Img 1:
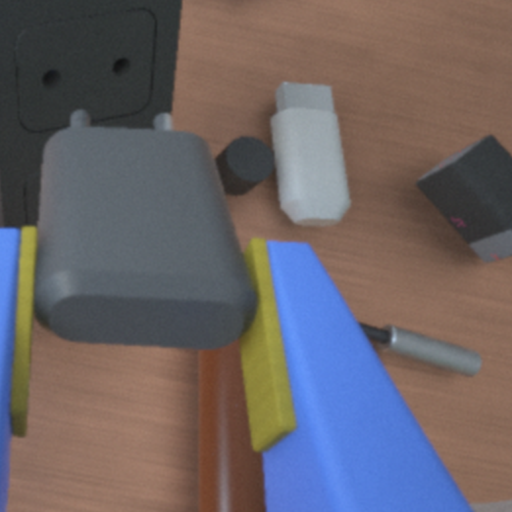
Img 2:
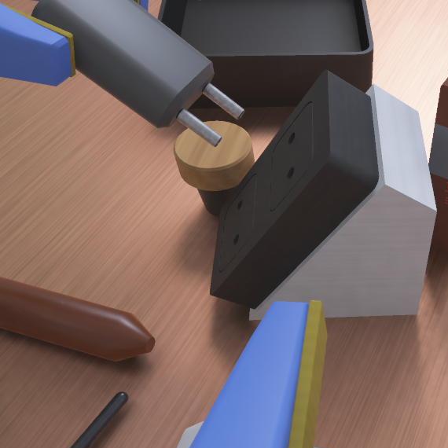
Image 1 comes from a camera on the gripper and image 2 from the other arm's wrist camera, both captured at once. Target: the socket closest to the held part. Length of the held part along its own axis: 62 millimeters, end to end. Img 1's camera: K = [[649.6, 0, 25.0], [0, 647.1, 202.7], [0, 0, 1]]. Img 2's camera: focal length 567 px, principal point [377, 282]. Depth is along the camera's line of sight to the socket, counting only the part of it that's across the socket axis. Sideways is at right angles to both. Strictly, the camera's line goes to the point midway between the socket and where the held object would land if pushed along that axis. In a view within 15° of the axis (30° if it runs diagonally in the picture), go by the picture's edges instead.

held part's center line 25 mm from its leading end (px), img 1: [128, 181]
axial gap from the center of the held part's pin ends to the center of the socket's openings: 23.2 mm
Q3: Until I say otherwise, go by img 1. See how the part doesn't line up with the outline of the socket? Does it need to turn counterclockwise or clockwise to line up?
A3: counterclockwise
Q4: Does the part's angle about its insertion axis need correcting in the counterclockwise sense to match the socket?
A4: Yes.
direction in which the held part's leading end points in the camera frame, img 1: [0.06, -0.61, 0.79]
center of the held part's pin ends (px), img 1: [121, 118]
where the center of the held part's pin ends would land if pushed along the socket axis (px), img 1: [86, 76]
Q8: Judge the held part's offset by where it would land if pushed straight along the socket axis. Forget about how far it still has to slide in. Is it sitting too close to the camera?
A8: No
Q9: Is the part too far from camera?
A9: Yes
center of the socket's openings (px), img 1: [87, 73]
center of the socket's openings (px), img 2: [290, 155]
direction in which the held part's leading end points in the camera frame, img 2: [0.77, 0.56, 0.30]
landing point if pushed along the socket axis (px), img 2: [289, 157]
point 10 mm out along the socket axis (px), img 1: [101, 89]
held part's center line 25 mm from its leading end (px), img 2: [167, 80]
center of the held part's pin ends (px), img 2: [230, 128]
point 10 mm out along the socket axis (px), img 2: [266, 143]
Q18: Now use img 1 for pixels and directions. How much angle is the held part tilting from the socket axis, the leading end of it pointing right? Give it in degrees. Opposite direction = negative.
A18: 15.6
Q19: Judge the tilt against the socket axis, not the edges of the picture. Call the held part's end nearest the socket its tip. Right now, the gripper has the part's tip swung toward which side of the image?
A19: Right
